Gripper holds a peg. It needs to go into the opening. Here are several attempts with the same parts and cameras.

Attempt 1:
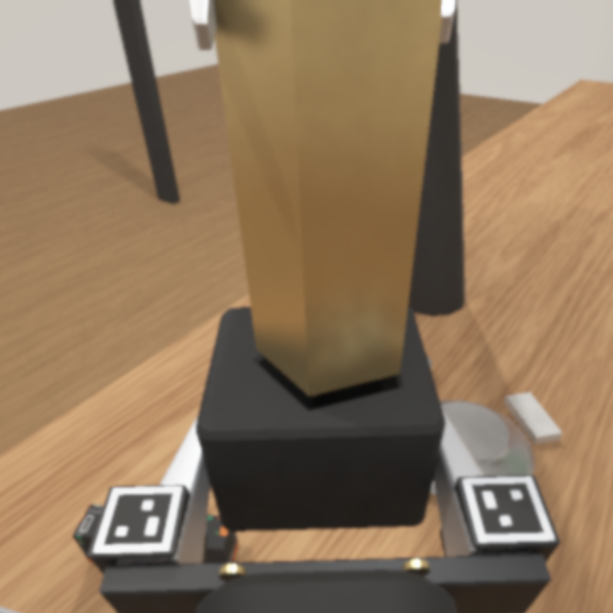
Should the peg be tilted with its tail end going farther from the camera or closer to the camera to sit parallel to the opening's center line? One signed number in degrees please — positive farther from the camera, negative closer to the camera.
0

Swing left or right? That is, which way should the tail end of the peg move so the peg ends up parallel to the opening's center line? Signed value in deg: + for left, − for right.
0

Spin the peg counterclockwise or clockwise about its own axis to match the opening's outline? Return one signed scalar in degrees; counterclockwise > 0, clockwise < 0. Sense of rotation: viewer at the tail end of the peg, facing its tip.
0

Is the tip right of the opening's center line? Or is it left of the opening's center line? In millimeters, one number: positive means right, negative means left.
0.0

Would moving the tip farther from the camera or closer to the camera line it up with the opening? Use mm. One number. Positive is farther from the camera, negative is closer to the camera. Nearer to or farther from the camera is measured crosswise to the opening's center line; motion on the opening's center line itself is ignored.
0.0

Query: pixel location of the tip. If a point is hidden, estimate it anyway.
x=332, y=350

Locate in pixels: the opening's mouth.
x=332, y=358

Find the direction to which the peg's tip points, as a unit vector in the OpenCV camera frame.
[0.02, 0.73, 0.68]

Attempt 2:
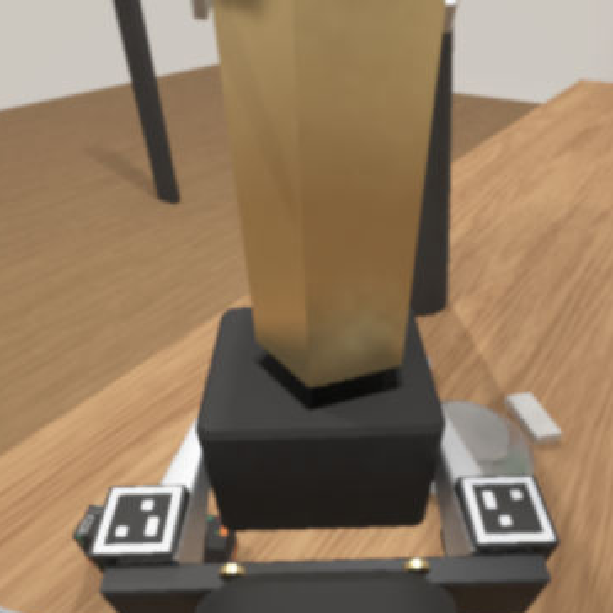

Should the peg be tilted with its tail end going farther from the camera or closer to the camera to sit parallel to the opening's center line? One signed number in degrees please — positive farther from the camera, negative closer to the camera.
0

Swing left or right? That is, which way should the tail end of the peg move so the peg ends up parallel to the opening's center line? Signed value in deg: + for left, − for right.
0

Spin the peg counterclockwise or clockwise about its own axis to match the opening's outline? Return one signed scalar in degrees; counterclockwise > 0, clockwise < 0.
0

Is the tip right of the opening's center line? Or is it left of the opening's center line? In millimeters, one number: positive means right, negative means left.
0.2

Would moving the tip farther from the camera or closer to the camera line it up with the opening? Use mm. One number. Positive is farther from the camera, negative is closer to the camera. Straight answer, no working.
0.0

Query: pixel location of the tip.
x=332, y=342

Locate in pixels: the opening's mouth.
x=332, y=358

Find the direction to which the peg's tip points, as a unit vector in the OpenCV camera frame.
[0.02, 0.73, 0.69]

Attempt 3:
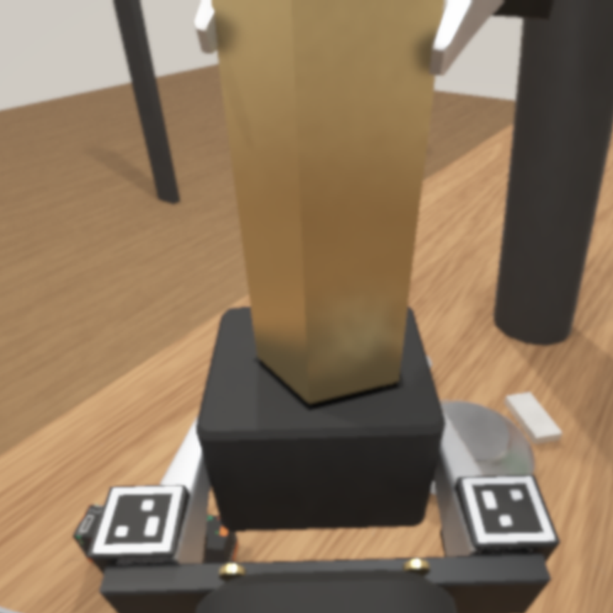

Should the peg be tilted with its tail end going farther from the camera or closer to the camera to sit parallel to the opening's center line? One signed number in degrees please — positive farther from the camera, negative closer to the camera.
0

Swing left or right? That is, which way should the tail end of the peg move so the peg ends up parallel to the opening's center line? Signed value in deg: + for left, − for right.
0

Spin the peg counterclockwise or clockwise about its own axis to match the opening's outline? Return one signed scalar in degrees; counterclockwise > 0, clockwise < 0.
0

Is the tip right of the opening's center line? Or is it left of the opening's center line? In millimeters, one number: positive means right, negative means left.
-0.1

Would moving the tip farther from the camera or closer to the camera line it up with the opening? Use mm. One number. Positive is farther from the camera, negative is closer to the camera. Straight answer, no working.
0.1

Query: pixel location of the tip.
x=332, y=357

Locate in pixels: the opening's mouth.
x=332, y=358

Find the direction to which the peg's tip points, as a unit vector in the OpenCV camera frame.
[0.02, 0.73, 0.68]

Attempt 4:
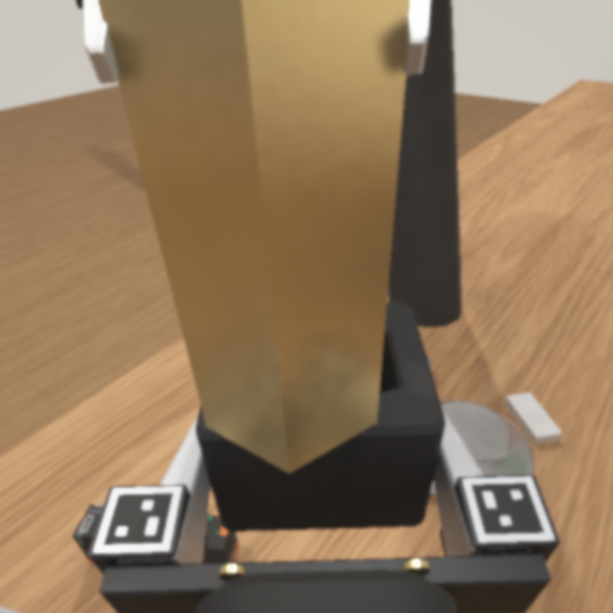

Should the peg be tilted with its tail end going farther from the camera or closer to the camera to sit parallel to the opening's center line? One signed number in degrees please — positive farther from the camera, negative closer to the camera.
0

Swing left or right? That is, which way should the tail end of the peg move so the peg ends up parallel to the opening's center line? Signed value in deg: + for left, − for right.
0

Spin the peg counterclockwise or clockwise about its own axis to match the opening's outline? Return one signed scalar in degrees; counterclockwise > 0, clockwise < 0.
-18

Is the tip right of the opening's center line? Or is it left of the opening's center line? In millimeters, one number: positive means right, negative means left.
-10.3

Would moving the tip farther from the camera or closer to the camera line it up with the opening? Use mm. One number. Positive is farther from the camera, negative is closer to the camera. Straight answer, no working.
21.2

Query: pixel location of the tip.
x=292, y=409

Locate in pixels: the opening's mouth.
x=332, y=358

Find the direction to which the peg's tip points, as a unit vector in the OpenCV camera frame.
[0.02, 0.73, 0.68]

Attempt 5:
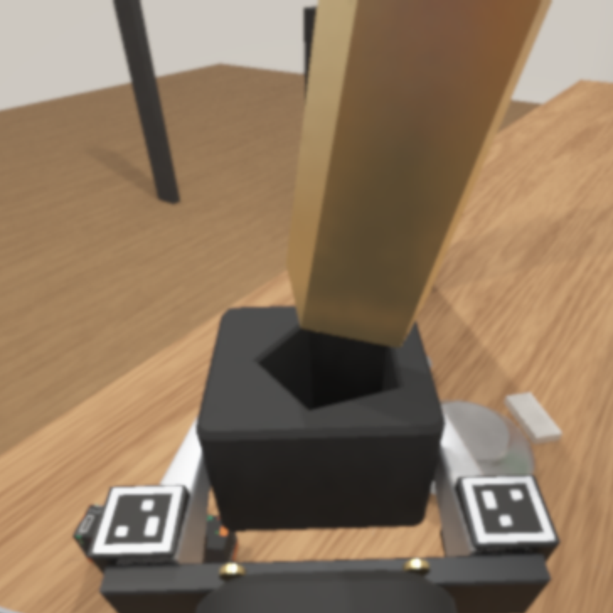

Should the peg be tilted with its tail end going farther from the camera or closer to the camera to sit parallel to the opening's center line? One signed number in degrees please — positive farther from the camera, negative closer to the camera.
8

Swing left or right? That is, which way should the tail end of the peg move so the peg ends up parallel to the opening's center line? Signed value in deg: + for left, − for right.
11

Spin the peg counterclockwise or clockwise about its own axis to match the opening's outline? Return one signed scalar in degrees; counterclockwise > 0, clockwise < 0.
26

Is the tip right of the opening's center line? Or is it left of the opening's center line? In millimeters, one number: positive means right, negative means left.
5.6

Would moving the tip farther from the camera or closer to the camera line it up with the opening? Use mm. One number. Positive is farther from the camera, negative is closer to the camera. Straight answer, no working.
-4.5

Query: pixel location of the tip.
x=355, y=297

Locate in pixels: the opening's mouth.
x=332, y=358

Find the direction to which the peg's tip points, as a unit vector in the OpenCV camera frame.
[-0.15, 0.61, 0.78]

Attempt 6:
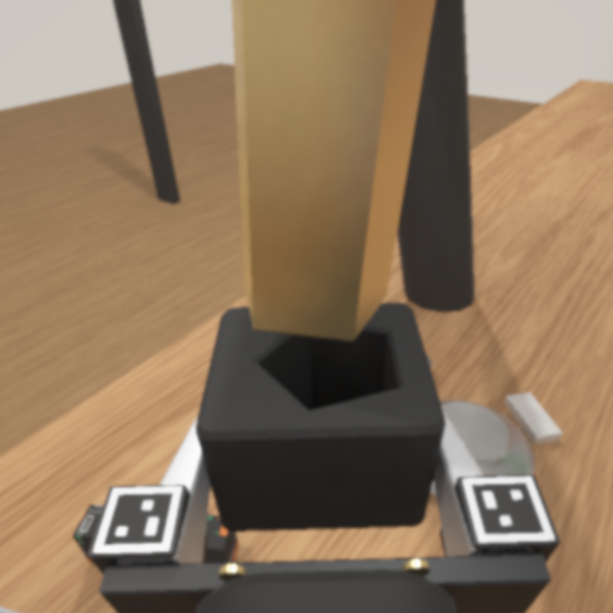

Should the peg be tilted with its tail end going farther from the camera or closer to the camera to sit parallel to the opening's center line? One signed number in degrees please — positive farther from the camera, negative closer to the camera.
-2

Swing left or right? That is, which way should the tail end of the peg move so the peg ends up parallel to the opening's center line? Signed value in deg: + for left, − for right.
5

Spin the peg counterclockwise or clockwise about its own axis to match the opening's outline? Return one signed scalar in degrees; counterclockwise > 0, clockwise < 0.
26

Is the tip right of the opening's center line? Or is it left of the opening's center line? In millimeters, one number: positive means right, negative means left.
-5.1

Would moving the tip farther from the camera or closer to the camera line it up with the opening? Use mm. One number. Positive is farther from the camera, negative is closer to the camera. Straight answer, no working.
-5.1

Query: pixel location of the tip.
x=311, y=304

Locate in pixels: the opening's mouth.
x=332, y=358

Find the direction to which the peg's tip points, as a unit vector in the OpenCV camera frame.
[-0.06, 0.75, 0.66]

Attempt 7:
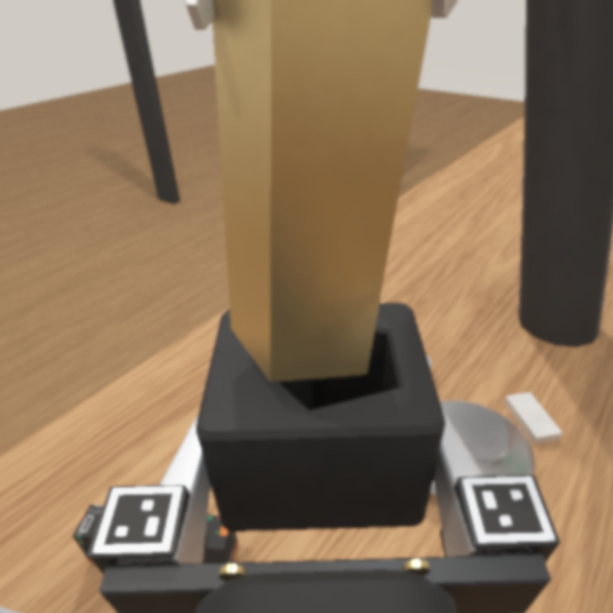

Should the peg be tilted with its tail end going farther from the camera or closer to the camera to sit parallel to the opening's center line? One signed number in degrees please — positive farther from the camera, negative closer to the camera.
0

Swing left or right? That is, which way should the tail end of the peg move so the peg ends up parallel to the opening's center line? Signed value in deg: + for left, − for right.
5

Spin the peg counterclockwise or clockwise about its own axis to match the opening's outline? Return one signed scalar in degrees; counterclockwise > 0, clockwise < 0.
7

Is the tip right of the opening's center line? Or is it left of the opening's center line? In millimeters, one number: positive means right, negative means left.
-6.7

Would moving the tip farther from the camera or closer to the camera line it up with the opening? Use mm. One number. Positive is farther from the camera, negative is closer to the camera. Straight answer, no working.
-0.4

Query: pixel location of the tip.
x=306, y=341

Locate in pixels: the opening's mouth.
x=332, y=358

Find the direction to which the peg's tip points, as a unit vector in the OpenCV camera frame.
[-0.07, 0.73, 0.68]
